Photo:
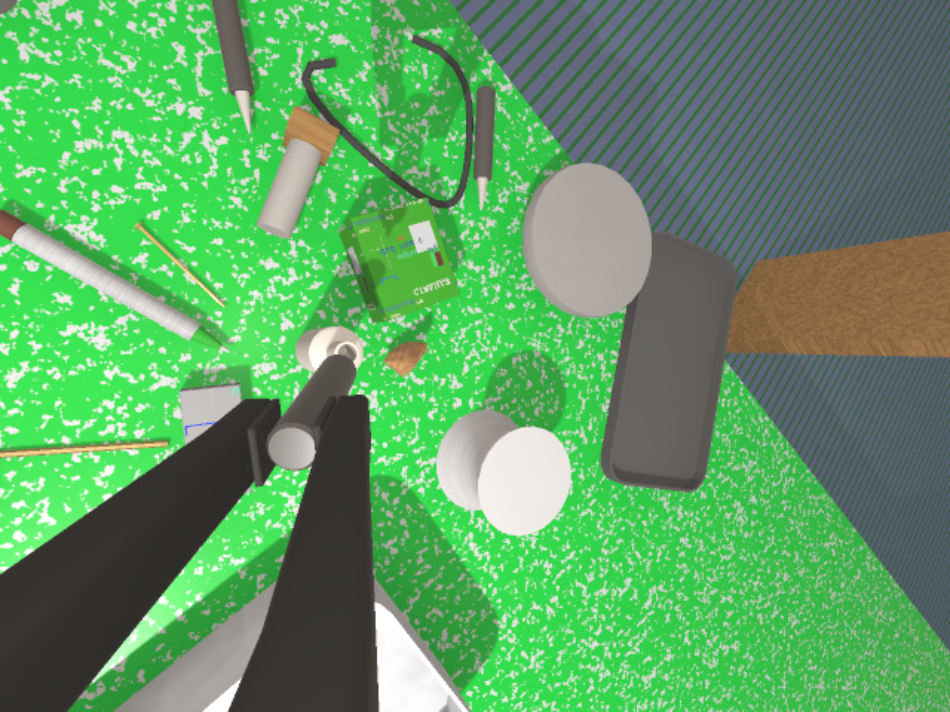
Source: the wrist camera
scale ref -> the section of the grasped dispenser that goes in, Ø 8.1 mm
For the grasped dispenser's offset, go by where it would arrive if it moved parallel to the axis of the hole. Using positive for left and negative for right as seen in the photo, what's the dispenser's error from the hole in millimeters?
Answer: +3.8 mm

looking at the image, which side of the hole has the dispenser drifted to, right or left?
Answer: left

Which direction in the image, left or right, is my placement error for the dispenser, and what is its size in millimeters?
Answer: Left, 3.8 mm

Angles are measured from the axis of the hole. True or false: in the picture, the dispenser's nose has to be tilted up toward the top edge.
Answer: False

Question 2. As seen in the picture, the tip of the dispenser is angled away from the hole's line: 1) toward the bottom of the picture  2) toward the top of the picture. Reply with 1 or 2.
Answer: 2

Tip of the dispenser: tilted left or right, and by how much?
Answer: Right by 20°

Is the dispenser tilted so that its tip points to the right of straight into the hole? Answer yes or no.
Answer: yes

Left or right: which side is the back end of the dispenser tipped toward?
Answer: Left
